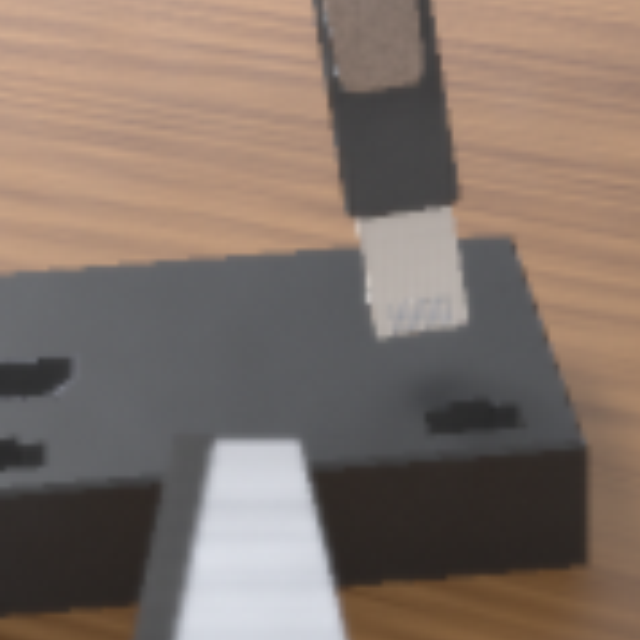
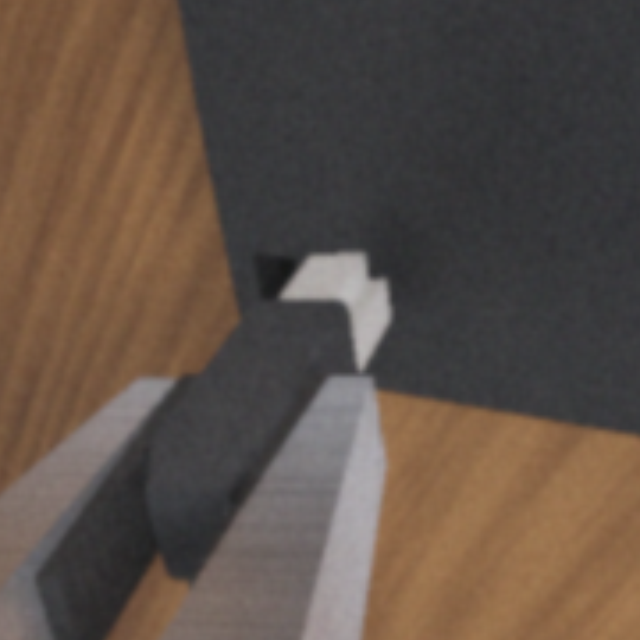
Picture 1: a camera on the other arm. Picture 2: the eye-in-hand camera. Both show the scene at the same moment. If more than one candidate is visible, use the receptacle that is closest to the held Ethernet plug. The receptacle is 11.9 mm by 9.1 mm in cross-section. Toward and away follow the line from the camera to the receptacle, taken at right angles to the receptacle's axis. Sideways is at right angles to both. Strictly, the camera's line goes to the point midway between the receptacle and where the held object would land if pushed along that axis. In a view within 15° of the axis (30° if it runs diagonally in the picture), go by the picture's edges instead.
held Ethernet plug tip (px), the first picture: (421, 329)
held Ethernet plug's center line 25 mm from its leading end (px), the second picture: (281, 397)
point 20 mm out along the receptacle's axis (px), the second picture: (188, 375)
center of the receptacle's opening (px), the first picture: (474, 419)
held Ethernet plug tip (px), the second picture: (344, 299)
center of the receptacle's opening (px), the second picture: (281, 296)
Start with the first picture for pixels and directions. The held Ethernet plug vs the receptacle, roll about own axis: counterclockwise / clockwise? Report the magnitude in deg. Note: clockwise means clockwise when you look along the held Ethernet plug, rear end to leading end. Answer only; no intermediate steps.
0 deg
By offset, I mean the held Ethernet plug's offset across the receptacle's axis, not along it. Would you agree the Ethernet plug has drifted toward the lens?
No
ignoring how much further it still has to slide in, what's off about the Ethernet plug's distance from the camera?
it's too far
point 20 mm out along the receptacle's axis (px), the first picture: (468, 265)
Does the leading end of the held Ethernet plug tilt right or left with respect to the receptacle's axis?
right
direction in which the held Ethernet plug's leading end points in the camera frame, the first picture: [0.15, 0.97, 0.19]
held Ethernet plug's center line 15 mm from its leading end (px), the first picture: (403, 209)
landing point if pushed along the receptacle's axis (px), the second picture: (370, 276)
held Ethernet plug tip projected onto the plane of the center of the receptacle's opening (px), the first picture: (423, 373)
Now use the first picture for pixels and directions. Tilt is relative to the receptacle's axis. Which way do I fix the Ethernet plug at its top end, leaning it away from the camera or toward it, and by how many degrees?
Toward the camera, 17°
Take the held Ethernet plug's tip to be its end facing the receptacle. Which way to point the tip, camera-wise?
Away from the camera.
